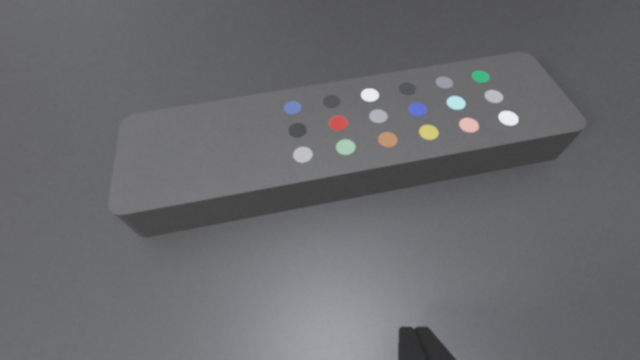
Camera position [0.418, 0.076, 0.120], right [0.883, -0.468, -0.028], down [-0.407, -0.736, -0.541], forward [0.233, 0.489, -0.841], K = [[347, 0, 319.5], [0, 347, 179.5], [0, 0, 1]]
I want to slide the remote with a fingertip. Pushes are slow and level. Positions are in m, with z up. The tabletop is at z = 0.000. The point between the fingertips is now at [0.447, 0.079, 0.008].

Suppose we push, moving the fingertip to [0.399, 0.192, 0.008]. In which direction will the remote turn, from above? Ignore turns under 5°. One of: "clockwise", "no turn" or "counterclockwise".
clockwise
